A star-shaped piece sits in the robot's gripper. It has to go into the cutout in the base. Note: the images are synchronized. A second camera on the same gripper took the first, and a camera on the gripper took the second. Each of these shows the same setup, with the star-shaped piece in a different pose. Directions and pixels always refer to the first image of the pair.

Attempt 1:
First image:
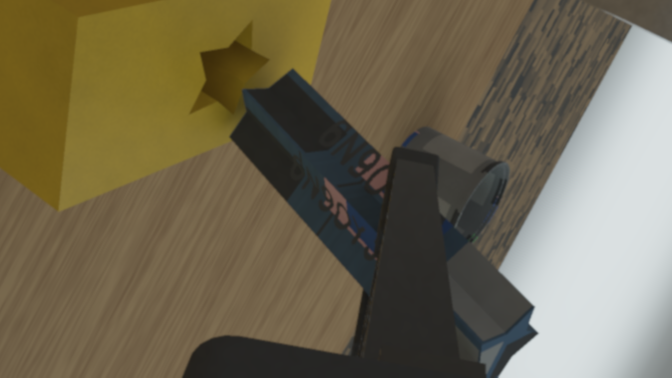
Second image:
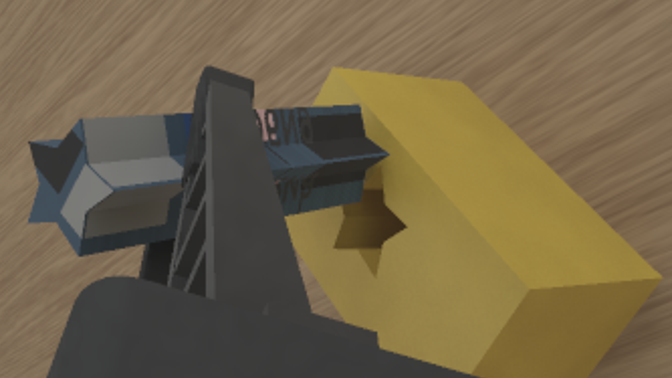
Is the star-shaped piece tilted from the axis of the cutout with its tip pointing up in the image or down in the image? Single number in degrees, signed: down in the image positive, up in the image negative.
-11
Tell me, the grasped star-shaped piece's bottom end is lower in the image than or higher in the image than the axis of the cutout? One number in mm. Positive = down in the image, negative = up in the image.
2.4
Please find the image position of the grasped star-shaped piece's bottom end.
(269, 107)

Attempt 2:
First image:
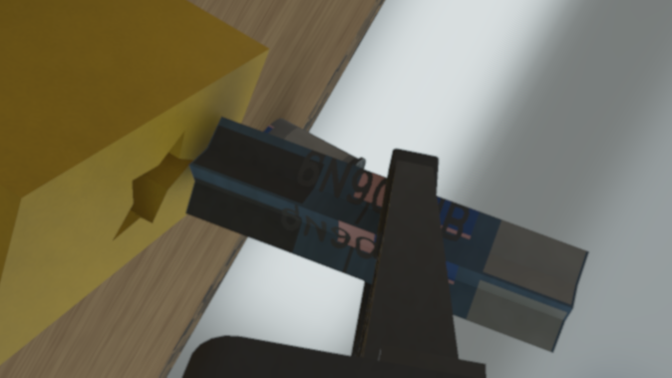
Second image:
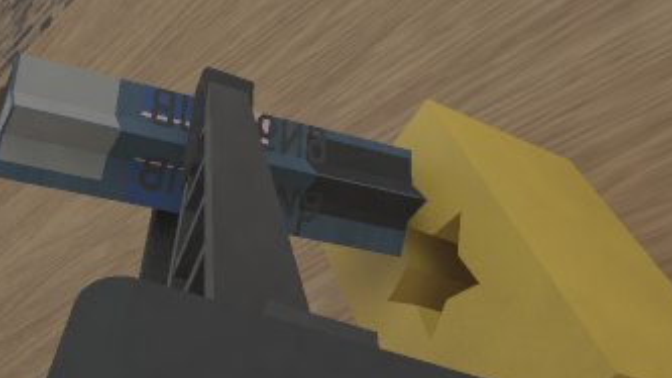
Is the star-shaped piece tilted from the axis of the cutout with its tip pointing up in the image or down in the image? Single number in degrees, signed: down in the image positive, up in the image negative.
10
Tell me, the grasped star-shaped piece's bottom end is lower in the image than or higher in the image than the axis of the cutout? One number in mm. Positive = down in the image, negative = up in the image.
-10.4
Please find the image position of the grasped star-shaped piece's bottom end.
(209, 164)
